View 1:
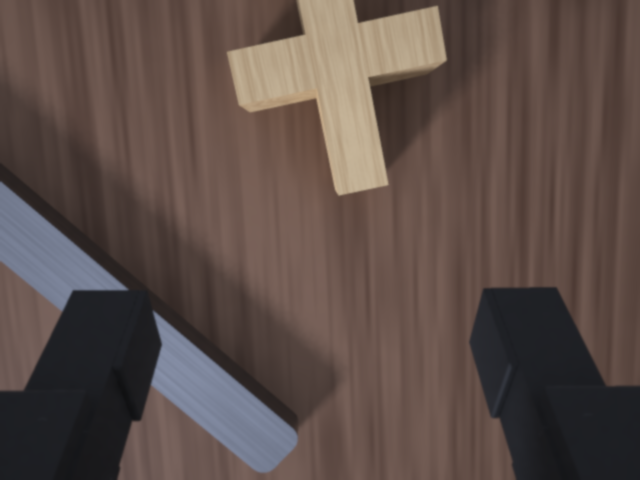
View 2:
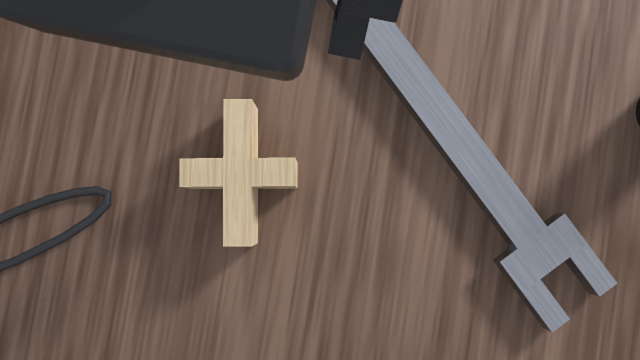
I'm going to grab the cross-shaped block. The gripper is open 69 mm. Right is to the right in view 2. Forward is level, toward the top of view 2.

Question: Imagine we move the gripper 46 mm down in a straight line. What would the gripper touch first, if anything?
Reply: Nothing
